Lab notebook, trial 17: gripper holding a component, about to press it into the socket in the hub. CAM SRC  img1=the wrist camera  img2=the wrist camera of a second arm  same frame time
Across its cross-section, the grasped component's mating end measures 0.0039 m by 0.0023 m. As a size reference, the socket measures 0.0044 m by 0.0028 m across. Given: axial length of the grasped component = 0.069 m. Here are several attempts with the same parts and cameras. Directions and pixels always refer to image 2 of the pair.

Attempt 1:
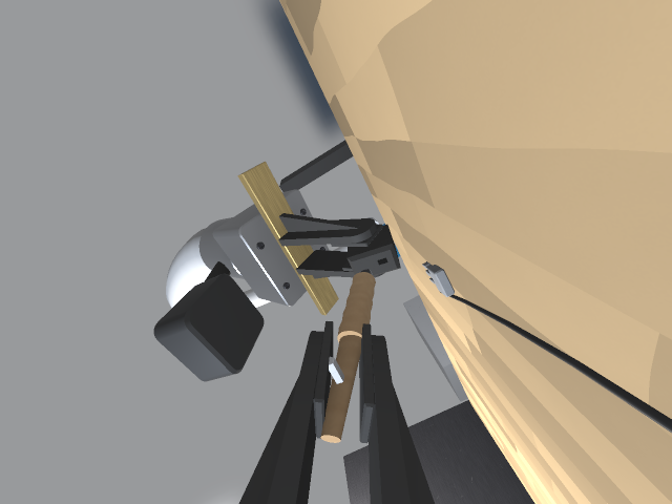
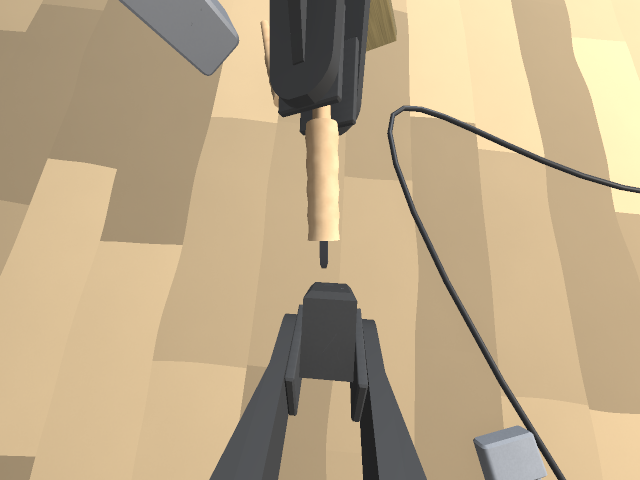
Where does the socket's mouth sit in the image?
(329, 284)
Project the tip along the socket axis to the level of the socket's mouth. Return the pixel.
(323, 287)
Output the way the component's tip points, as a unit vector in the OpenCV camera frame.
[0.02, 0.99, 0.12]
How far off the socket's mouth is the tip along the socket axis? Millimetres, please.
6.0 mm

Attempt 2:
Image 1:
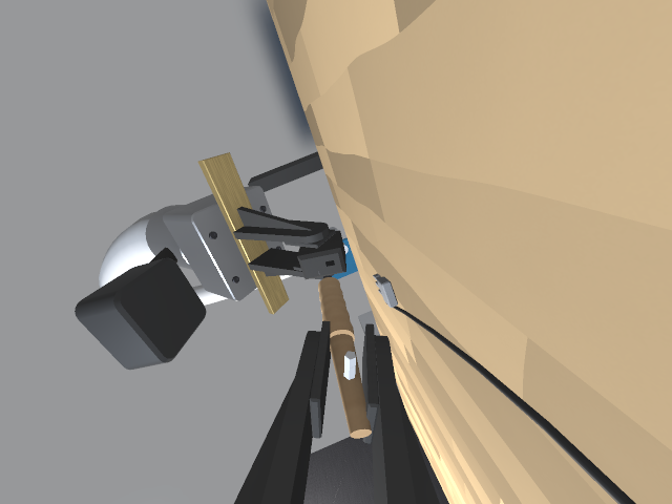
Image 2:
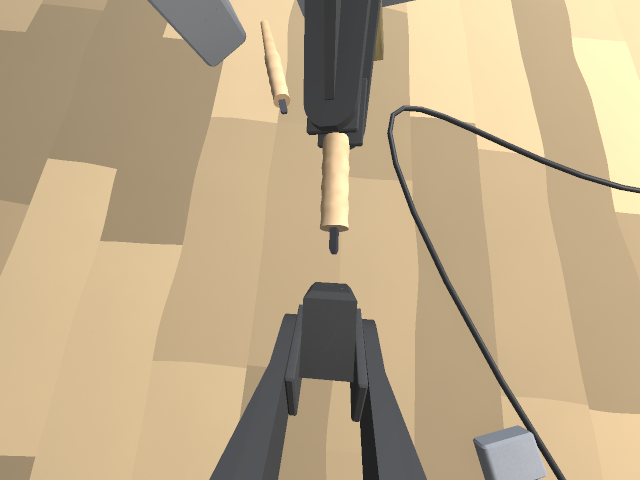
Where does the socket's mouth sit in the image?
(329, 284)
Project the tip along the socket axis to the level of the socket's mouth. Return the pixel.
(332, 285)
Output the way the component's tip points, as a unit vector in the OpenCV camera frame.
[-0.03, 0.99, -0.17]
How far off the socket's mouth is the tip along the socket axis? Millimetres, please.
10.4 mm
